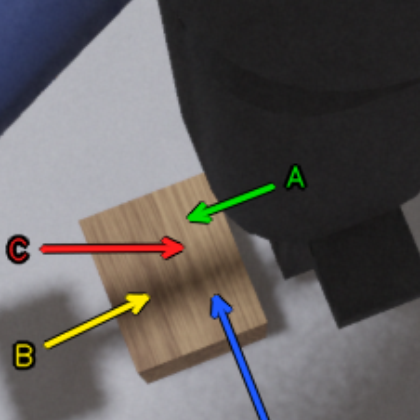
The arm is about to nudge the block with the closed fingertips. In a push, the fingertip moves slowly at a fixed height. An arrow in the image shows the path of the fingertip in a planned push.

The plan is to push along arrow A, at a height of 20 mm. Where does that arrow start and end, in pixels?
From (272, 186) to (191, 217)

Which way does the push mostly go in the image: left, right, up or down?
left

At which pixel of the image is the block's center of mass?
(176, 281)

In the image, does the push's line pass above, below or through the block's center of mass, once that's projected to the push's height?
Above it

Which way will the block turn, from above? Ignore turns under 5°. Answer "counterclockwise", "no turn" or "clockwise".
counterclockwise
